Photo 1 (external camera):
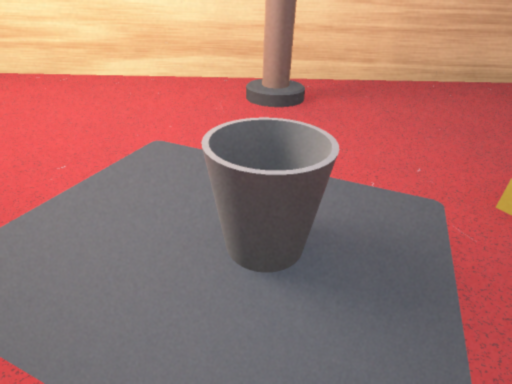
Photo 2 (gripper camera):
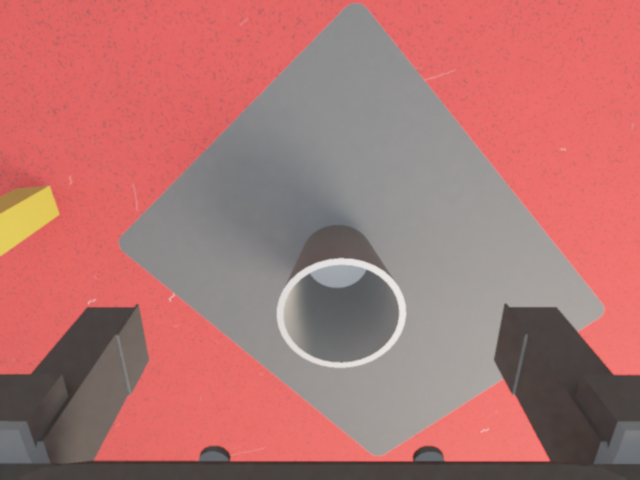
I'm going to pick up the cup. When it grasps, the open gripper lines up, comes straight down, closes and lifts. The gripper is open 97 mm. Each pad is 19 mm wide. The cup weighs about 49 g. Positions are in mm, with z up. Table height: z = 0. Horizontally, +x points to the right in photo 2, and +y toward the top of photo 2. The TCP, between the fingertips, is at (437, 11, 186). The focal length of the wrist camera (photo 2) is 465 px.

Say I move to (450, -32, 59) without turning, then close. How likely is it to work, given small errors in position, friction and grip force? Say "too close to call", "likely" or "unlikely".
too close to call
